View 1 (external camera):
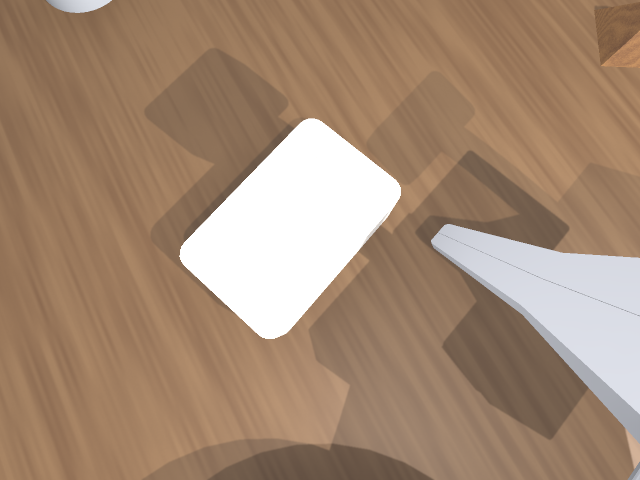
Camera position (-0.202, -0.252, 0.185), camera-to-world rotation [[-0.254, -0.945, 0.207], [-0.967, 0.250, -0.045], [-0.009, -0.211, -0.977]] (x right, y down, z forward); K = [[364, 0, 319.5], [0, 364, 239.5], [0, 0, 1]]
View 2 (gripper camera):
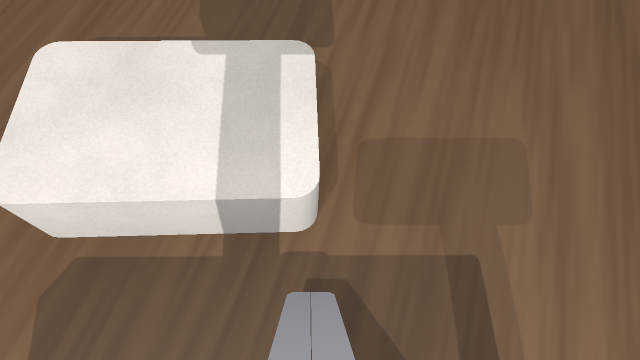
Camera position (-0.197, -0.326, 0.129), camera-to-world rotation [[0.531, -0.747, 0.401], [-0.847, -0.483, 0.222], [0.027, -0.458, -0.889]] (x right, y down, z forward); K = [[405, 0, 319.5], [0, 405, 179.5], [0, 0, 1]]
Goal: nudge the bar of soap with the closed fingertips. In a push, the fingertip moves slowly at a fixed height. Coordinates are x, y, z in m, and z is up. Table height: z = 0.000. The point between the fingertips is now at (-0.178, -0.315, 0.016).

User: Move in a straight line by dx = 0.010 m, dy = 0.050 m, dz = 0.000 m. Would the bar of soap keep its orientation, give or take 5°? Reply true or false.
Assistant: true

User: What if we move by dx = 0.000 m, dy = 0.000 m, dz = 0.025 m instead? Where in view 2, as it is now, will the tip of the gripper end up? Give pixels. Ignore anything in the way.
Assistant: (311, 273)

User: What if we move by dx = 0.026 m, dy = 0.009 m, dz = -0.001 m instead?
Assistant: (332, 207)

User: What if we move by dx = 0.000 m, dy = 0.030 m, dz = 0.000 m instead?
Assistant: (224, 240)

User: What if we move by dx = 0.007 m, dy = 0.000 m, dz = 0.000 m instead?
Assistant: (323, 275)
